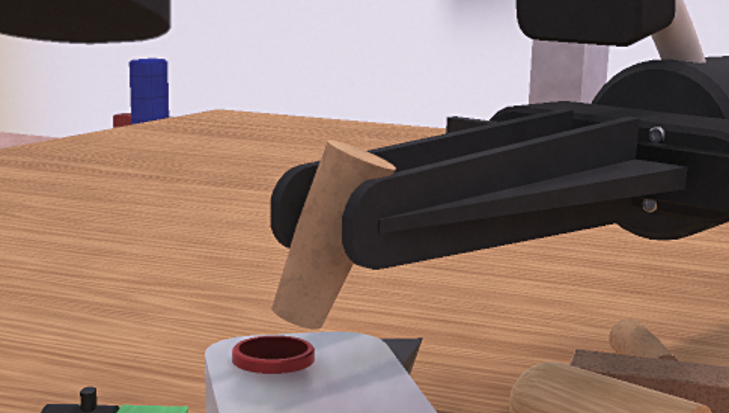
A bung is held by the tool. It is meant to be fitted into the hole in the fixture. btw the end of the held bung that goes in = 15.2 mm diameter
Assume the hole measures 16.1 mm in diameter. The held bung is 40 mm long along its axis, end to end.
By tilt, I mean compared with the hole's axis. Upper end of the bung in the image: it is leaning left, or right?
right
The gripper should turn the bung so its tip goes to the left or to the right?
So the tip goes to the right.
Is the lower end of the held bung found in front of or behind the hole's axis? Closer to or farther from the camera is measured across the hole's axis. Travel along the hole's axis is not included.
in front
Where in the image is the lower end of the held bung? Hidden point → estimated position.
[297, 317]
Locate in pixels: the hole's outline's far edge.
[273, 336]
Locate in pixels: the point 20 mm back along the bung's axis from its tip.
[328, 237]
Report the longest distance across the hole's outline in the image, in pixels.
70
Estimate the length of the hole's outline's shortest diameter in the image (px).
23
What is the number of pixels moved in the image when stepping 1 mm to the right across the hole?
4.4
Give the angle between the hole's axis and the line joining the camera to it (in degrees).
71
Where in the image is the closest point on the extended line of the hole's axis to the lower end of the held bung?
[273, 311]
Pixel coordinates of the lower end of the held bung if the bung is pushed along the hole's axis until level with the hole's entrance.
[296, 353]
